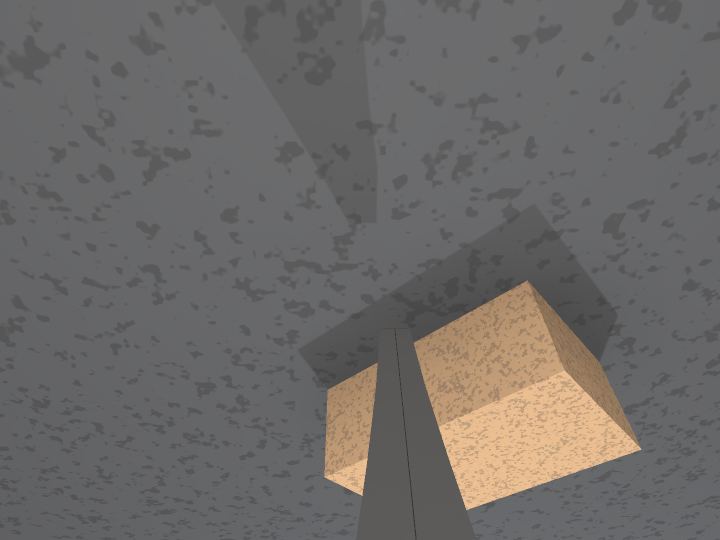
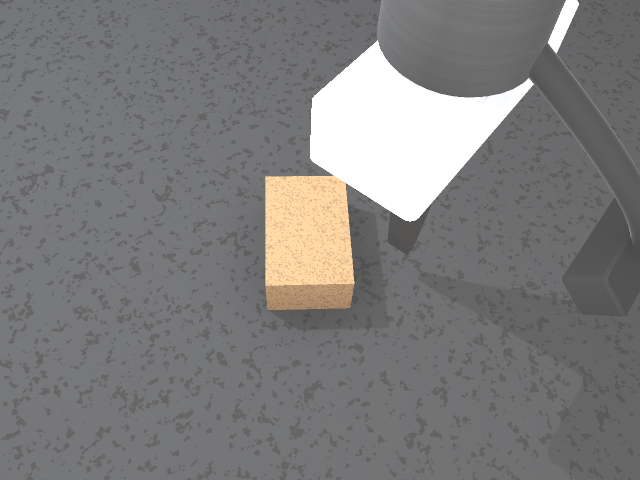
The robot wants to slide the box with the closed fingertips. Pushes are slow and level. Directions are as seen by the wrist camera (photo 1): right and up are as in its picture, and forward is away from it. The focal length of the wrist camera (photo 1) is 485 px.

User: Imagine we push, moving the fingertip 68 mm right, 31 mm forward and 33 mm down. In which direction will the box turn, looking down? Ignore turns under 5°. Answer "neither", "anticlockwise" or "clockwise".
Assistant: clockwise

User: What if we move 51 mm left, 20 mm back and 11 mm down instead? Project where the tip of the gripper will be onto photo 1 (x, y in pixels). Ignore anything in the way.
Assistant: (167, 406)

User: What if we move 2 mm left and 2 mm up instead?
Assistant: (386, 338)
